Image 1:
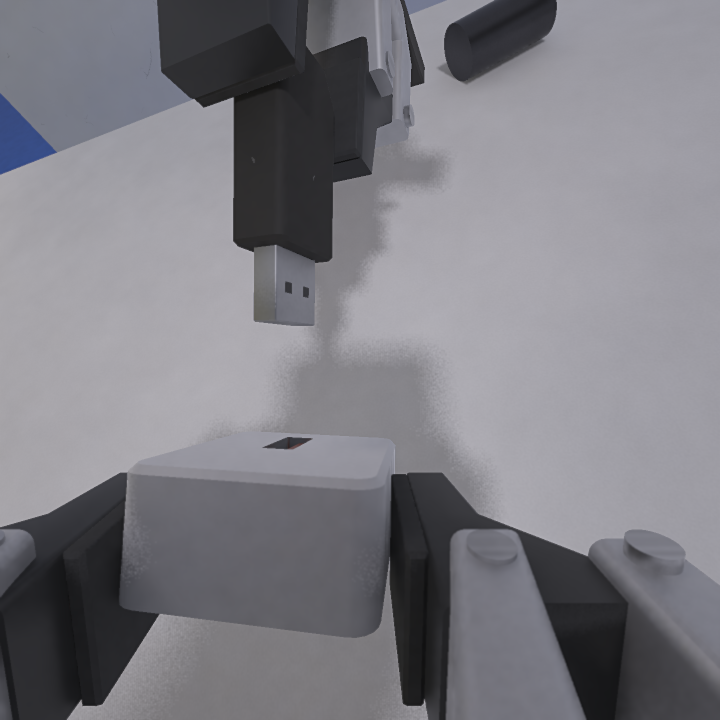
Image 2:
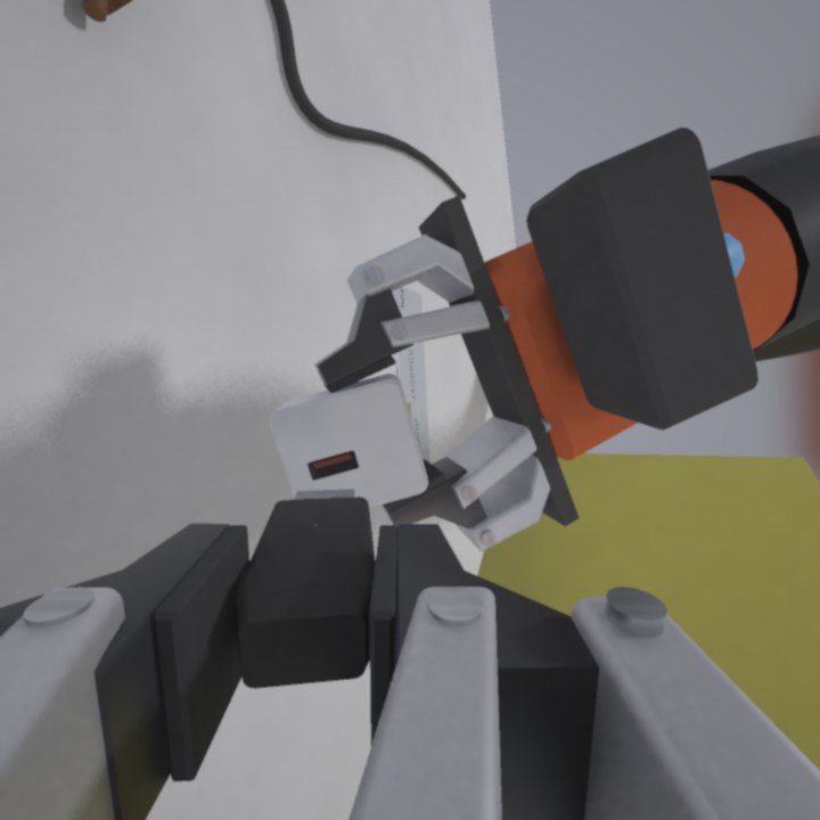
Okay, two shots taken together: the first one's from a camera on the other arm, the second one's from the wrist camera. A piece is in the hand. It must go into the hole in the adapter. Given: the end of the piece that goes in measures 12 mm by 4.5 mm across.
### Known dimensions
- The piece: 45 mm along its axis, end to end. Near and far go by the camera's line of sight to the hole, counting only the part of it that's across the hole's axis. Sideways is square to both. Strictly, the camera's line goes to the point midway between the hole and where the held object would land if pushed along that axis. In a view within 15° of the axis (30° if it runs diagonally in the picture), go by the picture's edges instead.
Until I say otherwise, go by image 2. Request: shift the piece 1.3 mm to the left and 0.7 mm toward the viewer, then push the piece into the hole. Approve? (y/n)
No. Swing the piece's rear end 4° to the left and 3° away from the viewer, pivoting on its leading end. Twist it 16° anticlockwise, as seen from its rear end. Then make that move, and push it straight in.
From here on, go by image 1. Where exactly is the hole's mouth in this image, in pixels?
(289, 442)
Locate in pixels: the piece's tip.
(286, 324)
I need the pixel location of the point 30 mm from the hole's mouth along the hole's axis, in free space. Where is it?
(297, 268)
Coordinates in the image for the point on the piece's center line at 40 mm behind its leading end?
(287, 87)
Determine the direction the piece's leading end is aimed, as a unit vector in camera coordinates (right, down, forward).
[-0.01, 1.00, 0.02]
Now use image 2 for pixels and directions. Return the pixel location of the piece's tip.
(326, 499)
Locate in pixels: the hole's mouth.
(333, 465)
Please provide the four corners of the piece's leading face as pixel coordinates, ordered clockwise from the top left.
(296, 490), (354, 488), (355, 508), (297, 511)
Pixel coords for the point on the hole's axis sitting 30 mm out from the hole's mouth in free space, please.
(313, 514)
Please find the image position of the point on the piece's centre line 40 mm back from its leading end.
(308, 620)
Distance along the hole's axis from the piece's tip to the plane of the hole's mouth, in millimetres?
20.2 mm
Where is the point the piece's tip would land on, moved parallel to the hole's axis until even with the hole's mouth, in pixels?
(337, 469)
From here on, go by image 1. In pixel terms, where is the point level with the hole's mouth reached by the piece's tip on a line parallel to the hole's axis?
(280, 442)
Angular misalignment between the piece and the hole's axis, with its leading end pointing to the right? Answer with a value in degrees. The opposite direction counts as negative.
2
